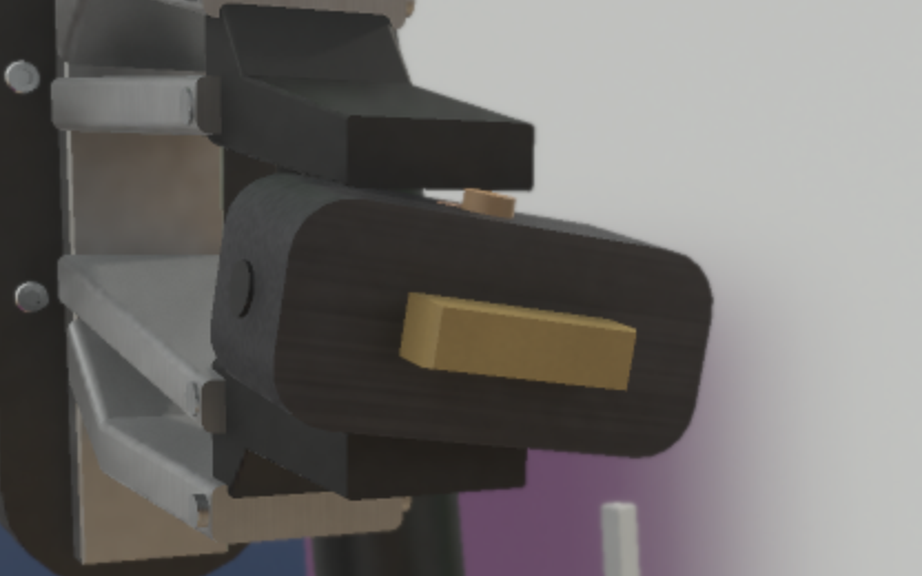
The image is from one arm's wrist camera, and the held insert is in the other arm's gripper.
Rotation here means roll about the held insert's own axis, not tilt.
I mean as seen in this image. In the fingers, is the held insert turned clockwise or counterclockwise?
Clockwise

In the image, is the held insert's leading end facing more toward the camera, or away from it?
Toward

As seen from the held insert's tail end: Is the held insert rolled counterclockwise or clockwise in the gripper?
Counterclockwise

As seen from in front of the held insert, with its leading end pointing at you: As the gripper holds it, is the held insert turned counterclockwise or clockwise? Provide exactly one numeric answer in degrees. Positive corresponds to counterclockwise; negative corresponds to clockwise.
-8.2
